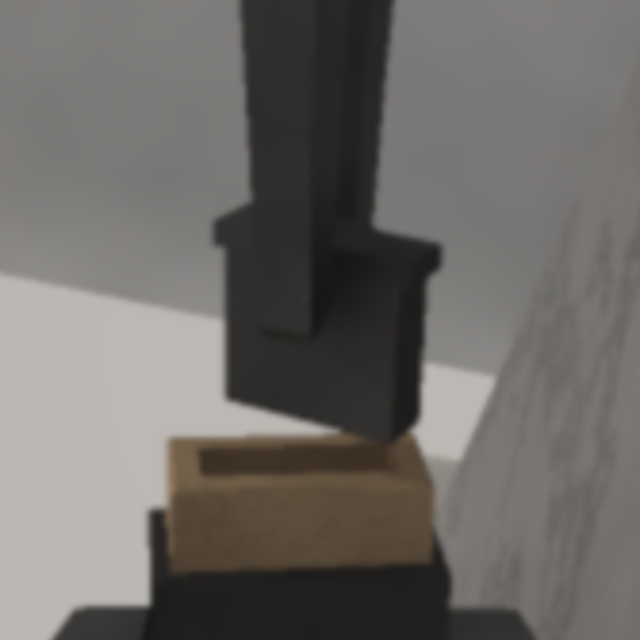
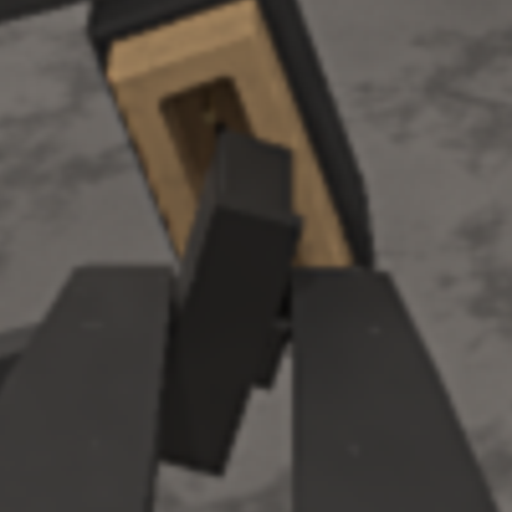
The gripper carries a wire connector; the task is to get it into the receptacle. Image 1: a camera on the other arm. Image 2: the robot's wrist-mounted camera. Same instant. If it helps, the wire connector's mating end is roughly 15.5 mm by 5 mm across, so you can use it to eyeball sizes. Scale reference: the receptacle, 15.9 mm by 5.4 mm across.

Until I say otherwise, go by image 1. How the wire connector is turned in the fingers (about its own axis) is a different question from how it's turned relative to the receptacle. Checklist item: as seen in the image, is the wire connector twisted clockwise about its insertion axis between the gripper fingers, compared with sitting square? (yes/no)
Yes
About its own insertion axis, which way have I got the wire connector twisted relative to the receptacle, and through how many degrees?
Clockwise, through 36 degrees.
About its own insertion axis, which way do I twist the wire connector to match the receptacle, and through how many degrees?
Counterclockwise, through 36 degrees.
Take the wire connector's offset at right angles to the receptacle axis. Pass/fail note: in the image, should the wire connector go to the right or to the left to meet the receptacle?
To the left
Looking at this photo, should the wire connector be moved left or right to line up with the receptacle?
It should be moved left.
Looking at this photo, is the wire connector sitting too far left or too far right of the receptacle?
It's sitting too far right.
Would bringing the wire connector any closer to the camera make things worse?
Yes
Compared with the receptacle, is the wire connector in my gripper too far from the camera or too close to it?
It's too close to the camera.
